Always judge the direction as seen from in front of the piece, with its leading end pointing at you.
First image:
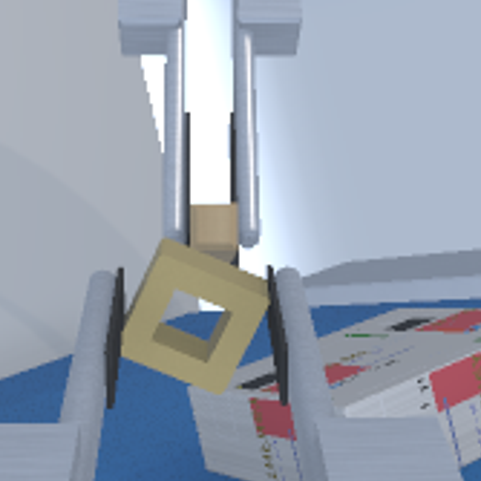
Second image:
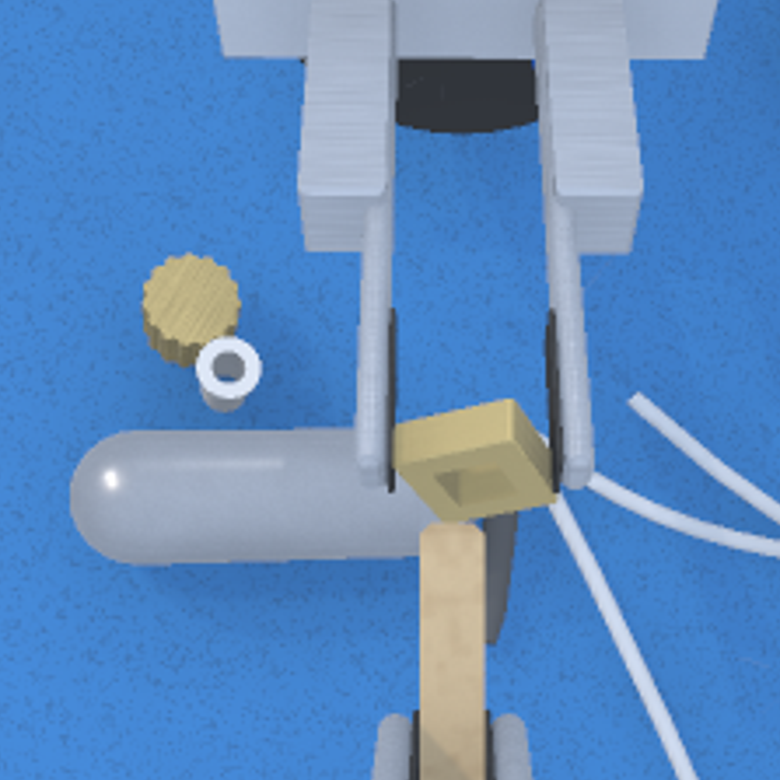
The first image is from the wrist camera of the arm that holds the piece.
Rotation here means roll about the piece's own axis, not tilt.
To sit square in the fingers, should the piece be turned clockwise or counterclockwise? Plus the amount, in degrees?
24.7° clockwise

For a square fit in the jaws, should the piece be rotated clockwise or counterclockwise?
clockwise

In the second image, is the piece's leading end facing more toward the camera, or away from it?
toward
